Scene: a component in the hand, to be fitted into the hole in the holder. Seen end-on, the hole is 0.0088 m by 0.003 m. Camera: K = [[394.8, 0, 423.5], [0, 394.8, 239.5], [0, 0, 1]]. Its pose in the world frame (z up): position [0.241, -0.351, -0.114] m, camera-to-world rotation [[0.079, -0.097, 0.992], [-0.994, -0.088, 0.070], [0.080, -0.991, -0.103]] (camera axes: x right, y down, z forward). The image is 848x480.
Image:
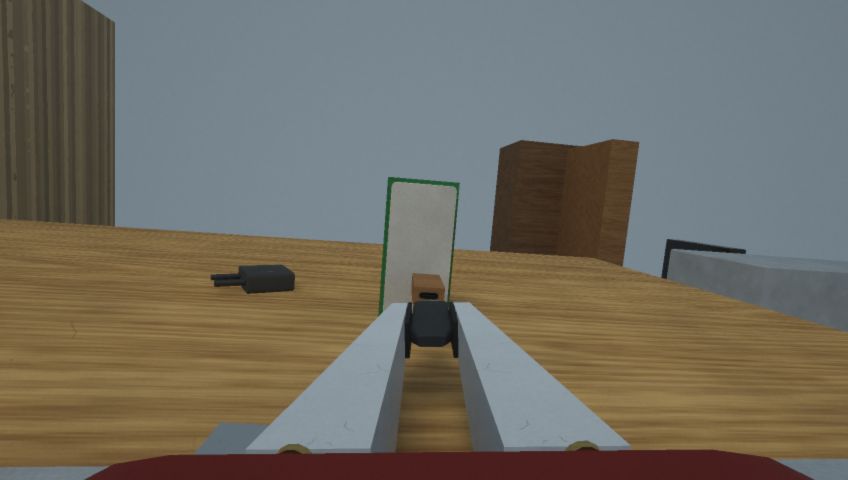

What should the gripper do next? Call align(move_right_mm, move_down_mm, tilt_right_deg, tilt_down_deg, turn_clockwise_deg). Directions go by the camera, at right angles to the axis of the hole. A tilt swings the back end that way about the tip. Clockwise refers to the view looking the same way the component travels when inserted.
align(0.1, 0.0, 3, 0, 5)
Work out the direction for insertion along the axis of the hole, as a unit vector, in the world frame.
[0.99, 0.13, 0.00]
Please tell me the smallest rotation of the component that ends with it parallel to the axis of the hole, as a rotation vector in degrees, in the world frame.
[0, 0, 3]
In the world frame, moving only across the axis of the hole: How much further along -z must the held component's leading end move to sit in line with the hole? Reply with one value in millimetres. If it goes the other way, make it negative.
0.0
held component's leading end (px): (430, 302)
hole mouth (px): (428, 295)
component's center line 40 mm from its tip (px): (431, 334)
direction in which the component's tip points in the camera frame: [0.01, -0.10, 0.99]
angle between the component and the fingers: 0°
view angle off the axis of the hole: 15°
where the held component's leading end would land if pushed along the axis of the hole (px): (428, 295)
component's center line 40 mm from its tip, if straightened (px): (438, 334)
